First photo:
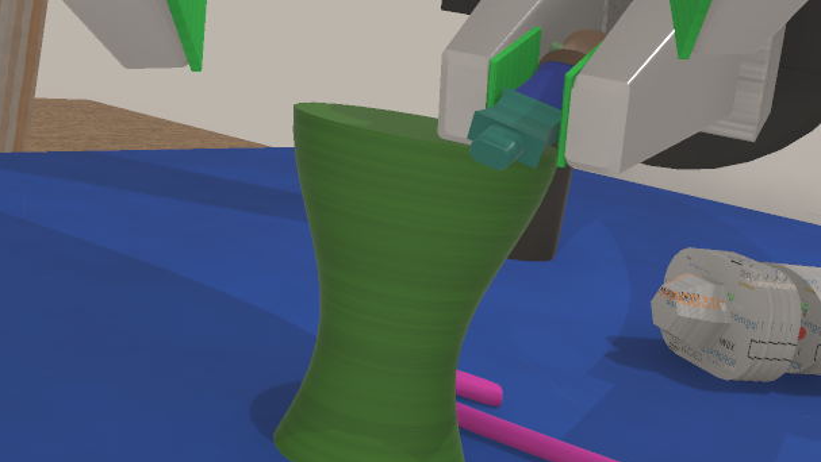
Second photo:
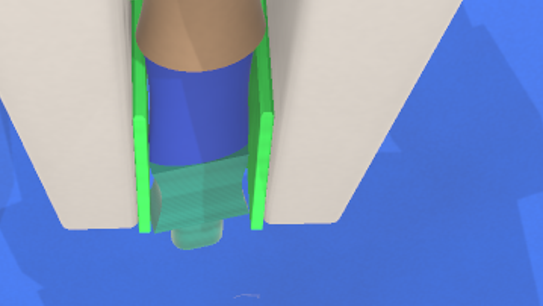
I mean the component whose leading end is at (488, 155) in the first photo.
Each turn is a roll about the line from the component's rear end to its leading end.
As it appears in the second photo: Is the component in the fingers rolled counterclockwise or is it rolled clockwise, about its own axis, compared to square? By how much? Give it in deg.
counterclockwise, 12.2 degrees

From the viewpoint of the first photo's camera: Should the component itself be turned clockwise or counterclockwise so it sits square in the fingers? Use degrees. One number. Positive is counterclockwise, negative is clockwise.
12.2

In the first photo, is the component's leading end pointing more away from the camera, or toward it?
toward

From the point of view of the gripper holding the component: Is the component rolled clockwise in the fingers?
no

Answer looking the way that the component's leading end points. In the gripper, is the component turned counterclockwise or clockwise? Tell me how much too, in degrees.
counterclockwise, 12.2 degrees
